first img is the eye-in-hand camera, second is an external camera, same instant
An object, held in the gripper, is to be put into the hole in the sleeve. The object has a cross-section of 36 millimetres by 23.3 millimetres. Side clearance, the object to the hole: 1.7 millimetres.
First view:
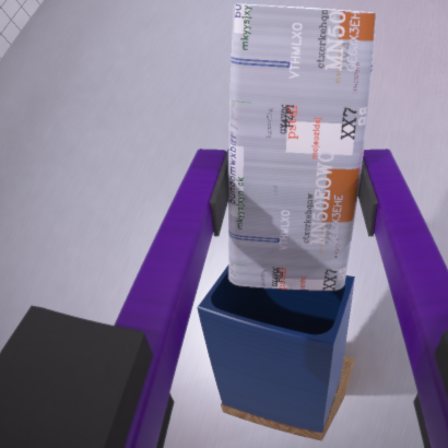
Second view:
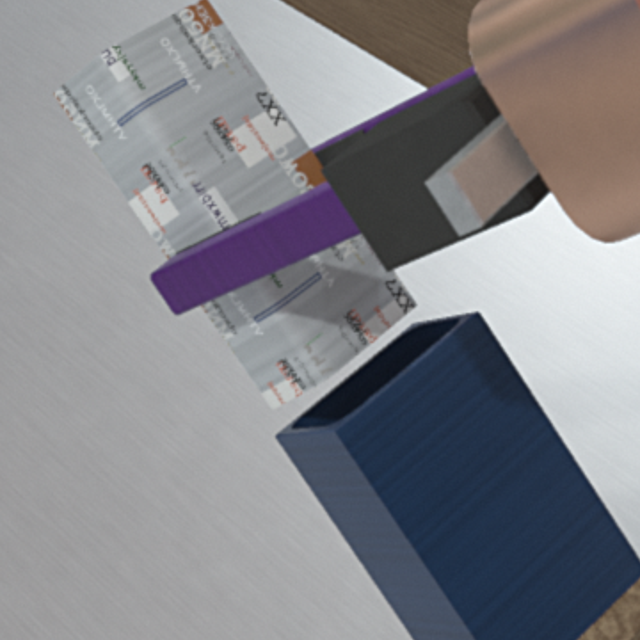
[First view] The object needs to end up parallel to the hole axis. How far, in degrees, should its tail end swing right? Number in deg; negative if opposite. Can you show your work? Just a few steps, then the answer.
Tip at (287, 266)
50 mm back along its center line: (297, 124)
If it were straight, that would be at (285, 129)
The difference has a component of 11.8 px right
At about 3.64 px/mm, that's 11.8 / 3.64 = 3.2 mm
Its tail end leans asin(3.2 / 50) = 4° that way, so its tip points left
=> -4
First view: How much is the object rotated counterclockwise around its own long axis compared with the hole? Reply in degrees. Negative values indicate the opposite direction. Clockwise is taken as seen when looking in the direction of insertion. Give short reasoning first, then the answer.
Across its tip, its midline runs from (232, 262) to (342, 267)
Matched to the hole, that would run from (236, 252) to (341, 278)
So it's rolled about 18° counterclockwise
=> +18
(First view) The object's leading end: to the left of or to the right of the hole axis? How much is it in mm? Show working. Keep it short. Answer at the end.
Tip at (287, 266), hole at (279, 293)
Gap along the axis ≈ 5.2 mm
Pushed straight in, it lands at (287, 277)
Its miss has a component of 8.7 px right
Scale that way ≈ 3.08 px/mm
Offset = 8.7 / 3.08 = 2.8 mm
=> Right, 2.8 mm
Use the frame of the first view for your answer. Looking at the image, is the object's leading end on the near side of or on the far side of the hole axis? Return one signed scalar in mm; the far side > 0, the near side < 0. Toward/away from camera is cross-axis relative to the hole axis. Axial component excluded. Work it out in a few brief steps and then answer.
The first view: tip at (287, 266), hole at (279, 293)
The second view: tip at (346, 356), hole at (375, 373)
Let g be the gap along the axis, d the offset away from the first view's camera, and s the offset to the right in the first view
s ≈ 2.8 mm
In the first view it looks 9.2 mm out along the axis: 0.67 g + 0.74 d - 0.01 s = 9.2
In the second view it looks 6.7 mm out along the axis: 0.98 g + 0.16 d + 0.15 s = 6.7
Solving: g = 5.1 mm, d = 7.8 mm
=> +7.8
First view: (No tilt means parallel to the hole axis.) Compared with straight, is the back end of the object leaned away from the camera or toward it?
Away from the camera
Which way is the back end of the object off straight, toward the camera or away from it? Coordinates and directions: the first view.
Away from the camera, by 5°.
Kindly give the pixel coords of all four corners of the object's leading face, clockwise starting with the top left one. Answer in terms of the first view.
(236, 243), (338, 248), (346, 290), (227, 284)
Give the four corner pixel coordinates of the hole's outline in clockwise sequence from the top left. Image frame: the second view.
(283, 430), (411, 325), (469, 315), (336, 425)
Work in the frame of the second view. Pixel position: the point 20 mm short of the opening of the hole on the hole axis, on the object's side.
(325, 297)
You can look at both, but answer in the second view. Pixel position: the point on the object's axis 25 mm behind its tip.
(281, 262)
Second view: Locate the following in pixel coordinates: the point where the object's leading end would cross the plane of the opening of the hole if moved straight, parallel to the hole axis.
(359, 375)
